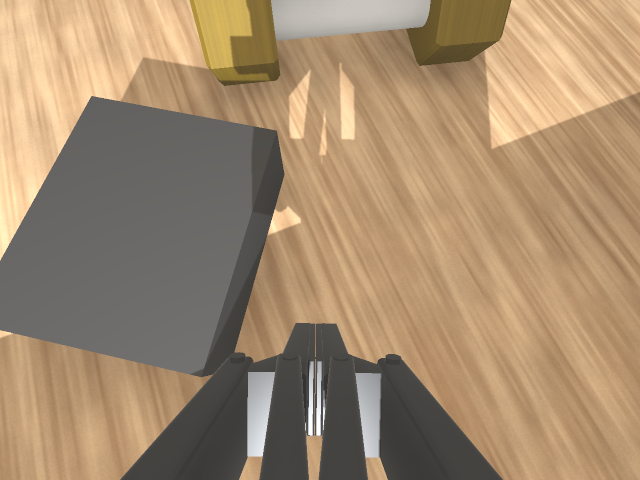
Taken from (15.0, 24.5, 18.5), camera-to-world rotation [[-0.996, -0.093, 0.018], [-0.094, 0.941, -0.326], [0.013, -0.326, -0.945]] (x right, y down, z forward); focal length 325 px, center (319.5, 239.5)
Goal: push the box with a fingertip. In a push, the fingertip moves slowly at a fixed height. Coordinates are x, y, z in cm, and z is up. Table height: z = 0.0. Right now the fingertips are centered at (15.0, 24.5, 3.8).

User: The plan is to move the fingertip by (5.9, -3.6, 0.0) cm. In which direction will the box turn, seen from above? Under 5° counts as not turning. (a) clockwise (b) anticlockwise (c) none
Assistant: c

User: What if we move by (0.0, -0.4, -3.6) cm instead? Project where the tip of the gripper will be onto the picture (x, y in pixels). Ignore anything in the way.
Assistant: (316, 343)

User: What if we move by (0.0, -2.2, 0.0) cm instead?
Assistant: (320, 298)

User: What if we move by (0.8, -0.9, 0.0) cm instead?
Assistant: (300, 326)

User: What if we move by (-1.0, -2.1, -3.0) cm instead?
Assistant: (337, 312)

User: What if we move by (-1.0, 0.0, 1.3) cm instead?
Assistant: (340, 353)
